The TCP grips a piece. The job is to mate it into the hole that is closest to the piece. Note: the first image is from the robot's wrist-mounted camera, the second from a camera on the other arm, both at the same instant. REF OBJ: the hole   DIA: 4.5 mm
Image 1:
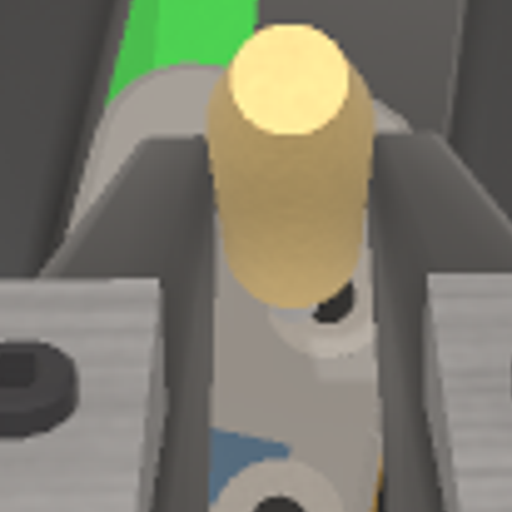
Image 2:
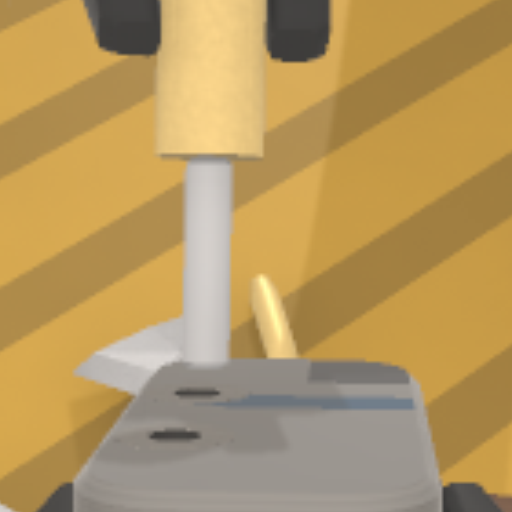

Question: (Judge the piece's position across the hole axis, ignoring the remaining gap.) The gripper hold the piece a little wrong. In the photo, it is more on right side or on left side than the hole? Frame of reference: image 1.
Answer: Left side
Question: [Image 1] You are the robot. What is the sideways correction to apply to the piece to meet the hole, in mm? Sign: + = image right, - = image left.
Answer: +2.6 mm
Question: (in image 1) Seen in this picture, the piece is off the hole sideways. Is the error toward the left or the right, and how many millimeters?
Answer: Toward the left, 2.6 mm
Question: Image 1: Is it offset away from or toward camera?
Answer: Toward
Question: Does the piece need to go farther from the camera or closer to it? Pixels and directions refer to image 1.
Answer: Farther from the camera, by 2.3 mm.
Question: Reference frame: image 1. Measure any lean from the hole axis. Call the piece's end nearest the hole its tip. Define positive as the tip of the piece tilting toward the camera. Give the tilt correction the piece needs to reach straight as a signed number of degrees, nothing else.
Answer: 6
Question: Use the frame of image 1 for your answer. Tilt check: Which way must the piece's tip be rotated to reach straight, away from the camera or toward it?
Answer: The tip must be rotated 6° toward the camera.
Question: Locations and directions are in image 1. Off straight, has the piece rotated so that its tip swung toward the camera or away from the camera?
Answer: Away from the camera
